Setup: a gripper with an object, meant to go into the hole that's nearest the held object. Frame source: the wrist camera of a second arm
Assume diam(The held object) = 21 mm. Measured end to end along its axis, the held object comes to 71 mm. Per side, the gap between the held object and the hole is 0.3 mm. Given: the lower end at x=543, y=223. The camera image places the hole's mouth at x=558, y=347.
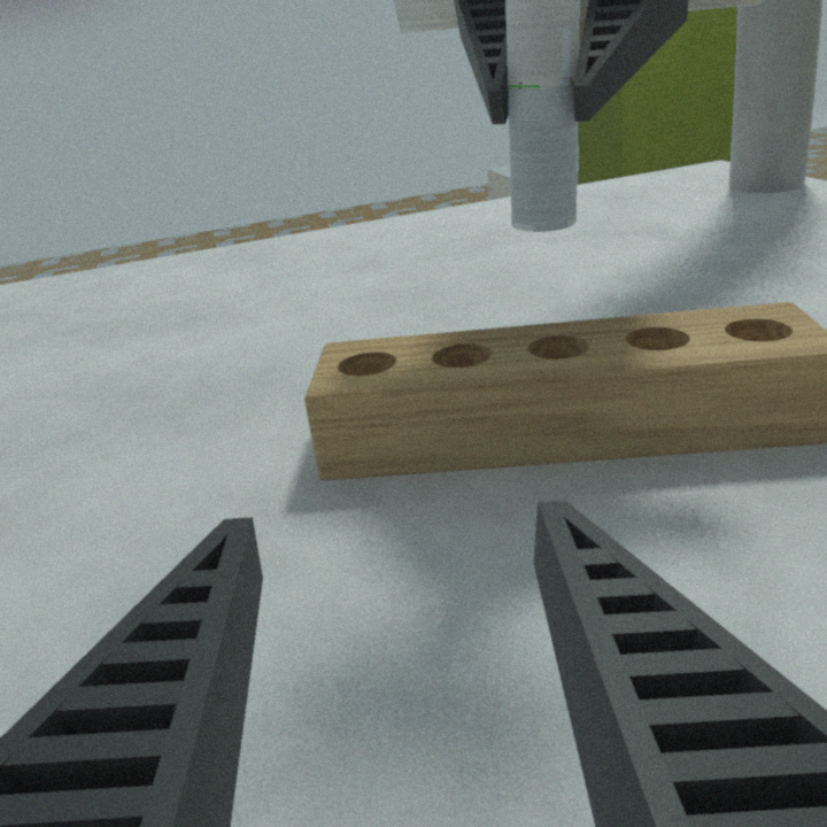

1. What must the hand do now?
Shift the object 4 mm to the right and 1 mm nearer to the camera. Then slide it straight in.
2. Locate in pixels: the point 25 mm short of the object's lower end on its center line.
x=543, y=143
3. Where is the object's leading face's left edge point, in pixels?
x=511, y=224
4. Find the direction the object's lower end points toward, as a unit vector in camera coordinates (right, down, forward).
[0.09, 0.87, 0.48]
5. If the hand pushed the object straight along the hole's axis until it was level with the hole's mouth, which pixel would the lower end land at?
x=547, y=346
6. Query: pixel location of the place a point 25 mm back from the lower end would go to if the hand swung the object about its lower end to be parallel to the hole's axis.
x=541, y=143
